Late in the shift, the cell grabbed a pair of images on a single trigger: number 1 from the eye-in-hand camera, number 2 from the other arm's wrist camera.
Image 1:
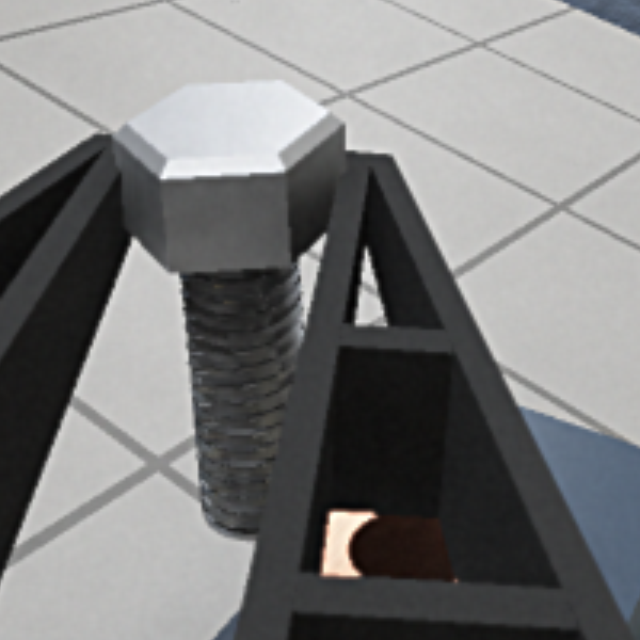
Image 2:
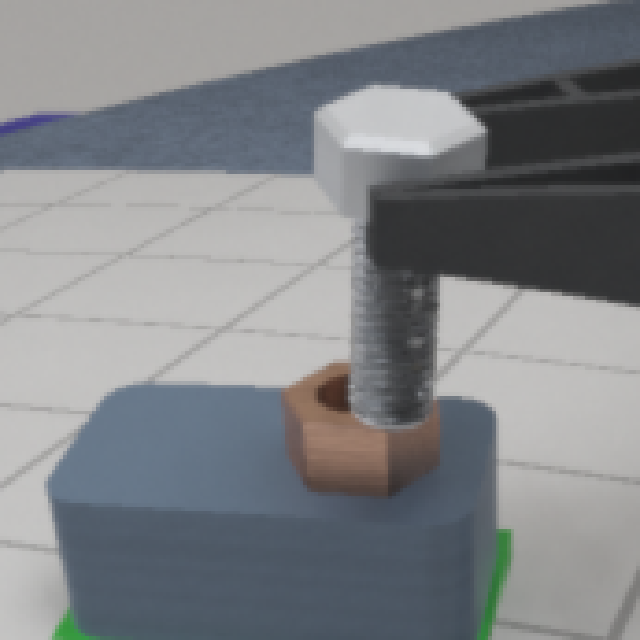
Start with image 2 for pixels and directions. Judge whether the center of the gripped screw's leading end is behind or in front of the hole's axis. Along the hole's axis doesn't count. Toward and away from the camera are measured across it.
in front
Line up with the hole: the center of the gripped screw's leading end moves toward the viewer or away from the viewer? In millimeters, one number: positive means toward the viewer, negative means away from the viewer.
-13
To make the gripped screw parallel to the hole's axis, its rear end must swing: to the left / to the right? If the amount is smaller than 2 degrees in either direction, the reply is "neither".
left
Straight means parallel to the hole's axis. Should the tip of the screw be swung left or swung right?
It should be swung right.
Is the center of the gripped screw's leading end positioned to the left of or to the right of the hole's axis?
right
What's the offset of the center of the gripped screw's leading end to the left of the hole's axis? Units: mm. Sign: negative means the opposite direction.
-4
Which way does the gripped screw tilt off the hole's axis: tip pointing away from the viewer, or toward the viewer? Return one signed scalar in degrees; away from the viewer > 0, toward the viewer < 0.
6
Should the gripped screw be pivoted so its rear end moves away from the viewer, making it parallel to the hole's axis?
yes
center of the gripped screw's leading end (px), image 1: [258, 504]
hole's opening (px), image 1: [407, 551]
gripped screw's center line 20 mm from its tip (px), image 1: [243, 308]
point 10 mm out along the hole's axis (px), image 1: [418, 456]
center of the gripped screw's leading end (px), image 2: [391, 408]
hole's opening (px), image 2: [358, 392]
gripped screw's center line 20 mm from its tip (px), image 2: [396, 258]
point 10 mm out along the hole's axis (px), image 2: [353, 321]
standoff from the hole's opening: 5 mm
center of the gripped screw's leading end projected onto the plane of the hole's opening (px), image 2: [393, 442]
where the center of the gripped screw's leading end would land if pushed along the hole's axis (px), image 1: [255, 548]
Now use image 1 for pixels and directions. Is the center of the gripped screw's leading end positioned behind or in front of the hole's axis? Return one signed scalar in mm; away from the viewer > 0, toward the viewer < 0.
-1
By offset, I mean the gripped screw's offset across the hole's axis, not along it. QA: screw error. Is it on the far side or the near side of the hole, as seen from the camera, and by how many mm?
Near side, 1 mm
